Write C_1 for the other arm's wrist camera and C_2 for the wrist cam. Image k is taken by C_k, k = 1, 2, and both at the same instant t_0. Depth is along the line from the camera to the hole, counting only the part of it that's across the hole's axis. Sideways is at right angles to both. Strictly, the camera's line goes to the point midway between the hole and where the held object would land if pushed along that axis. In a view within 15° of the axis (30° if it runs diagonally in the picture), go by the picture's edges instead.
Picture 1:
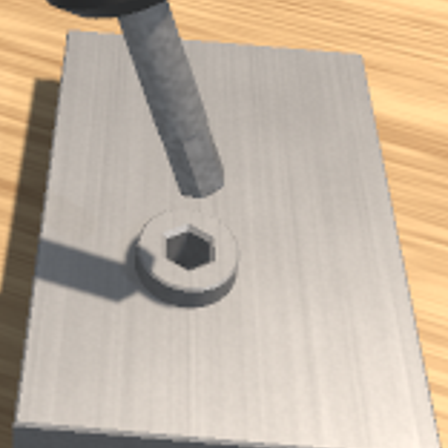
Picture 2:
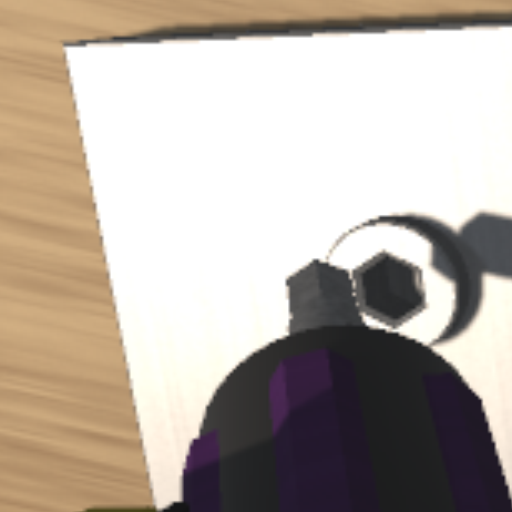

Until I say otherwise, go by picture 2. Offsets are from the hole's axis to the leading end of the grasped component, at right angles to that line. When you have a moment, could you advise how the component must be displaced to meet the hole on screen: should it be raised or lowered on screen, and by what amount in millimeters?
Lowered, 3.4 mm
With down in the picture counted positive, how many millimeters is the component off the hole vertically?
-3.4 mm
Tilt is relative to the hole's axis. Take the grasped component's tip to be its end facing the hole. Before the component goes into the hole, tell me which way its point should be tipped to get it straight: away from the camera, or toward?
Toward
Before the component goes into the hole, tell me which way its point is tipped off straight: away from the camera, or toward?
Away
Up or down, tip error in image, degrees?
Up 22°
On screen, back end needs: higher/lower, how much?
Higher, 22°
